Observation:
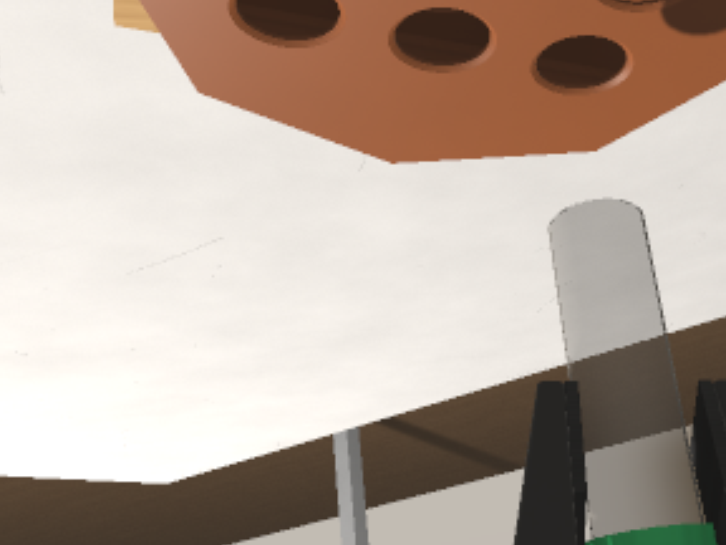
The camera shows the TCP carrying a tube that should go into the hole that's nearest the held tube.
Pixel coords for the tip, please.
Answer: (595, 218)
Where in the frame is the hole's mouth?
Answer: (582, 66)
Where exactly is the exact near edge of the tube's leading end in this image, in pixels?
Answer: (593, 199)
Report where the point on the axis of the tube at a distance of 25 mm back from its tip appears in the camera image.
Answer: (616, 345)
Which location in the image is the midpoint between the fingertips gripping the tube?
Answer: (635, 414)
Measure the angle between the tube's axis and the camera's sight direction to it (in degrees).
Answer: 65
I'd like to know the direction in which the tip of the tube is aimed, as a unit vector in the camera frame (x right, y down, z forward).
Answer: [-0.12, -0.87, 0.48]
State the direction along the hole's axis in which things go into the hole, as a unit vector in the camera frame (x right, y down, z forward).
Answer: [-0.05, -0.87, 0.48]
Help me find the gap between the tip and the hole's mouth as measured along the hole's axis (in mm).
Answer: 34.2
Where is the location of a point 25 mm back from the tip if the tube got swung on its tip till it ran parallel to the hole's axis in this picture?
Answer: (606, 346)
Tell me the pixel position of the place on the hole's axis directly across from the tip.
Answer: (595, 215)
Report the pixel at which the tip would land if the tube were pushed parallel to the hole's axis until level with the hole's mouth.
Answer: (581, 69)
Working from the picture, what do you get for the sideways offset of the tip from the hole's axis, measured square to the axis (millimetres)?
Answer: 1.2
